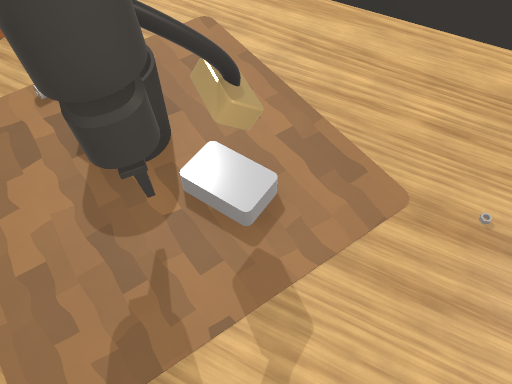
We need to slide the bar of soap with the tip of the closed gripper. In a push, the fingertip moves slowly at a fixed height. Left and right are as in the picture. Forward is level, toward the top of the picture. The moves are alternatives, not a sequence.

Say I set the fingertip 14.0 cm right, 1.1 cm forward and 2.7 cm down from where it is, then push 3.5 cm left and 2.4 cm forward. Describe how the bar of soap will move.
It slides, and turns counterclockwise by about 10° (seen from above).

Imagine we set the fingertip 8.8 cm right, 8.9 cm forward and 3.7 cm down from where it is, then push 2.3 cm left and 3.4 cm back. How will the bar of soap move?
It slides, and turns counterclockwise by about 15° (seen from above).

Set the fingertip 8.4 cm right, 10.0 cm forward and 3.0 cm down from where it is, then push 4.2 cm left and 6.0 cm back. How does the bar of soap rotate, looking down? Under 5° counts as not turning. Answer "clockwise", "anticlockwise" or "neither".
anticlockwise

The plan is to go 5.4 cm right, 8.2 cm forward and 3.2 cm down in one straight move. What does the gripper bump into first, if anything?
The bar of soap

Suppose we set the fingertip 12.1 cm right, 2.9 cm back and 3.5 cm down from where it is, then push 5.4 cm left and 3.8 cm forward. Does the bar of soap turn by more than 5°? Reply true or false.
true
